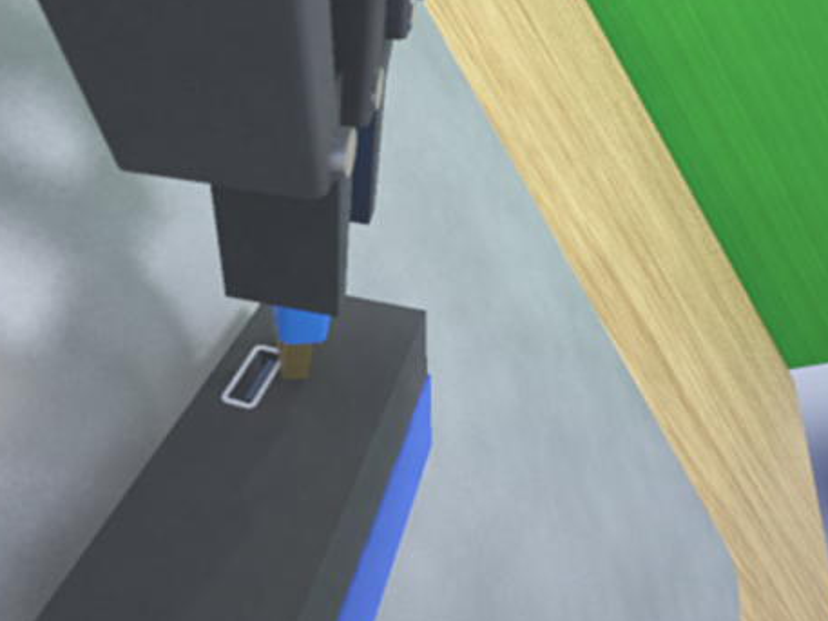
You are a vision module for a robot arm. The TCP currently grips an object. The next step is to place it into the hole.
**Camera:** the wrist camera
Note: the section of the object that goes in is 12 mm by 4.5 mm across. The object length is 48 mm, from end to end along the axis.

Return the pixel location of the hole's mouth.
[255, 375]
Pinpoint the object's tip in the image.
[290, 353]
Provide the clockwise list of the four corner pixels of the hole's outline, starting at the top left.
[258, 348], [282, 354], [251, 404], [226, 397]
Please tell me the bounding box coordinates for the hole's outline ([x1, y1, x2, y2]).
[226, 348, 282, 404]
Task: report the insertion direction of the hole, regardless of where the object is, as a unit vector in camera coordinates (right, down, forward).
[0.10, 0.83, 0.55]
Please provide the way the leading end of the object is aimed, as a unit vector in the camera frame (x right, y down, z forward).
[-0.10, 0.78, 0.61]
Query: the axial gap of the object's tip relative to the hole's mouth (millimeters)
1
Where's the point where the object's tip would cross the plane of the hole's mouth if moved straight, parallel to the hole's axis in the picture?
[291, 357]
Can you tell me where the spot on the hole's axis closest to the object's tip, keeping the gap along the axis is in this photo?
[254, 370]
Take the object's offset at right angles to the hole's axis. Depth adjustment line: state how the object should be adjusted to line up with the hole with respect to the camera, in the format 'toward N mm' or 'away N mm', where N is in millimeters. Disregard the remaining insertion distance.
toward 2 mm
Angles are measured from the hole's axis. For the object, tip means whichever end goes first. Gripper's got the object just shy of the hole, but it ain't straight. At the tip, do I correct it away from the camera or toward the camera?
Toward
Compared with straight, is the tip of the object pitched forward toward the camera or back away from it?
The tip is pitched back away from the camera.
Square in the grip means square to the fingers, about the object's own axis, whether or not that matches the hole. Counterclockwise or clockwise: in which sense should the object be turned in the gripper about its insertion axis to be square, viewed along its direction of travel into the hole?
Clockwise
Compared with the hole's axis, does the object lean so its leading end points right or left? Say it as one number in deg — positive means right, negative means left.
-11
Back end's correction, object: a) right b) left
b
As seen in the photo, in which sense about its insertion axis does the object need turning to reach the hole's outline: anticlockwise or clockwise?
clockwise
